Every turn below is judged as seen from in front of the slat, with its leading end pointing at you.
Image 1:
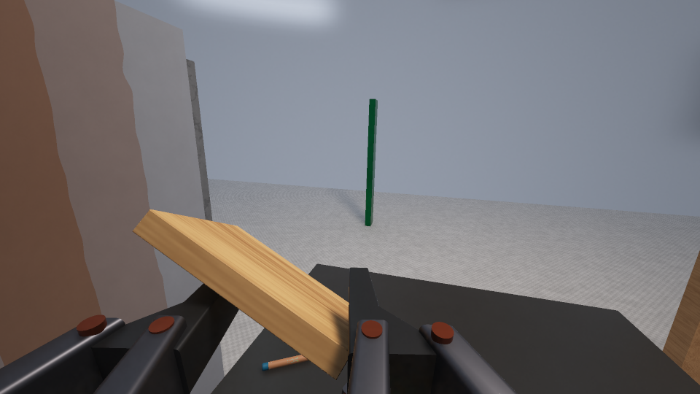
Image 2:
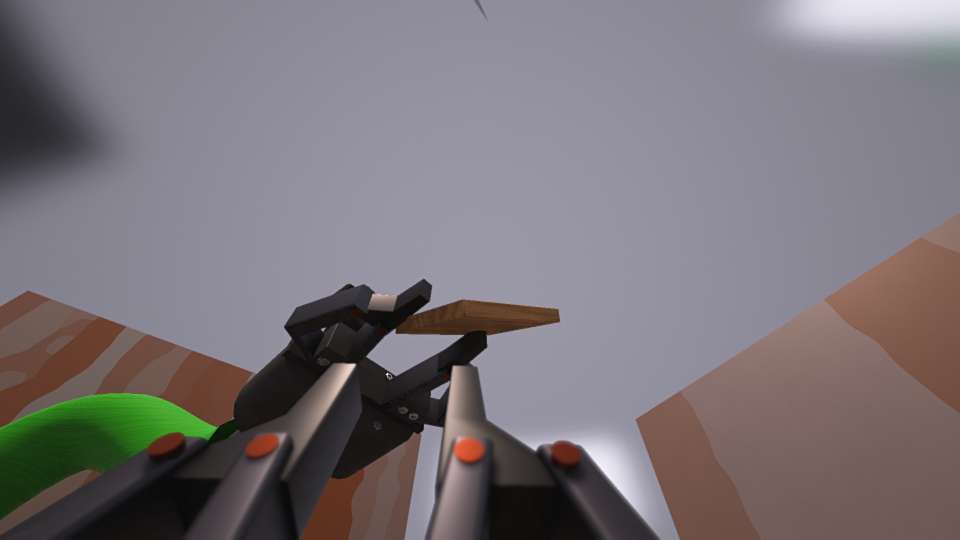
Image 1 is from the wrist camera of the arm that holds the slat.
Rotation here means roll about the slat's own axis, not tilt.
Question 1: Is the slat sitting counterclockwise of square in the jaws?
yes
